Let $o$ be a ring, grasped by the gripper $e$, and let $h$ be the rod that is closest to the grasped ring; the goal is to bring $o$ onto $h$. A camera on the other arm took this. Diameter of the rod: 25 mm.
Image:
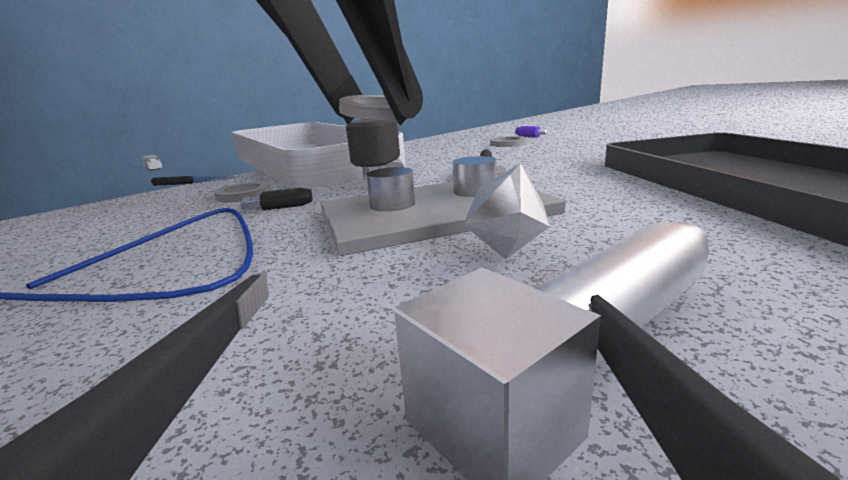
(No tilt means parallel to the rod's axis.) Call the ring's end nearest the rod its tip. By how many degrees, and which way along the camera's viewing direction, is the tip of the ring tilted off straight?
6.7° away from the camera
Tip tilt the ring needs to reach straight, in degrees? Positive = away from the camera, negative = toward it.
-6.7°
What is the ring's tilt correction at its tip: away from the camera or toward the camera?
The tip needs 6.7° toward the camera.
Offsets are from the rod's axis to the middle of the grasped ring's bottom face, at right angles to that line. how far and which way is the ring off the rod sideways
2.1 mm left
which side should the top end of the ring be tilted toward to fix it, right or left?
left
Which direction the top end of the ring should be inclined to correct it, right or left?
It should be inclined to the left.
